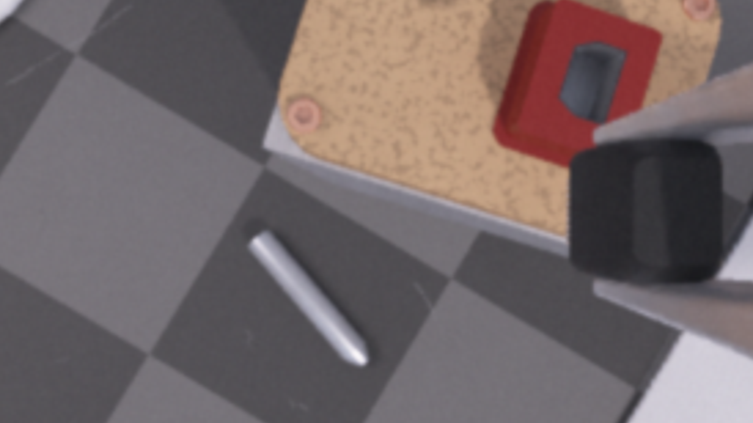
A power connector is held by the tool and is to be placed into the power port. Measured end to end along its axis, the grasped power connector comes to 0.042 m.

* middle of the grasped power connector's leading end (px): x=594, y=211
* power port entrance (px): x=591, y=80
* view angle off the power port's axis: 13°
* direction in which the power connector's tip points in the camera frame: [-0.17, 0.00, 0.98]
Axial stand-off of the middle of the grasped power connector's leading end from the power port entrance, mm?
Can't tell exactly when looking along the axis: roughly 33 to 56 mm. A look from the side would settle it.
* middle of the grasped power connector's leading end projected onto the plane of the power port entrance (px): x=546, y=211
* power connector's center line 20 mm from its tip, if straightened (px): x=629, y=211
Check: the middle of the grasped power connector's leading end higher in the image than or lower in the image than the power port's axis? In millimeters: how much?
lower, 21.5 mm
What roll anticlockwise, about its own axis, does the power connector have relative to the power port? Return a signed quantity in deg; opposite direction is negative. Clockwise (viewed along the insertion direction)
18
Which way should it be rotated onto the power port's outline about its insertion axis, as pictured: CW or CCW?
CW
